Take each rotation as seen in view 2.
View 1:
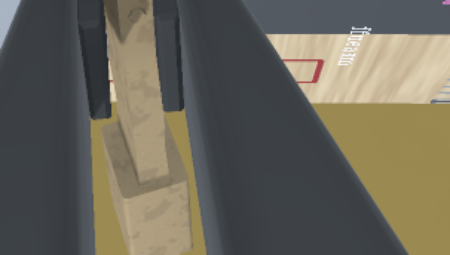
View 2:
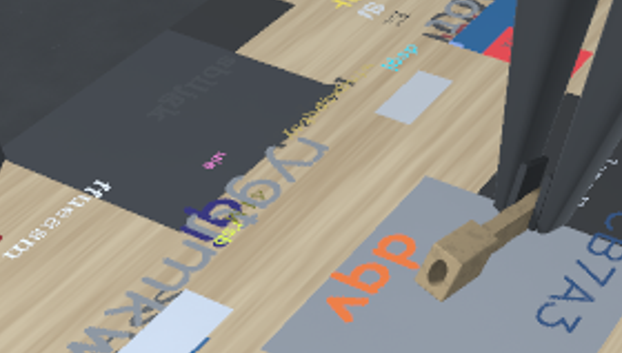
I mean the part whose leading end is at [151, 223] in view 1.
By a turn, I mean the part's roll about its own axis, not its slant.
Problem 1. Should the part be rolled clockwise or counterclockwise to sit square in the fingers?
counterclockwise
